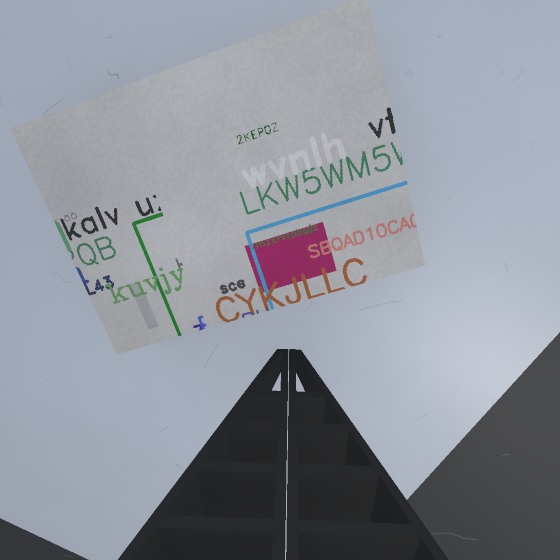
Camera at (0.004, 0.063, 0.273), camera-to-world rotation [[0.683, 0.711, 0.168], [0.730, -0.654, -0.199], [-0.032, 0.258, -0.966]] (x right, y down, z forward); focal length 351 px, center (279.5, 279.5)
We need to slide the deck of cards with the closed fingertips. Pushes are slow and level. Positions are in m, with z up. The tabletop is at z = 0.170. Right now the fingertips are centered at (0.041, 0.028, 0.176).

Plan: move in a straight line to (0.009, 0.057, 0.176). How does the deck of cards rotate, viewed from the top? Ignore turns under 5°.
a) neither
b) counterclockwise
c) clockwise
b

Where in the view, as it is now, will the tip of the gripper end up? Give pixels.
(286, 213)

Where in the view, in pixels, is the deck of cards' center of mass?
(230, 198)

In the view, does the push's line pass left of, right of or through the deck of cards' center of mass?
Right of it
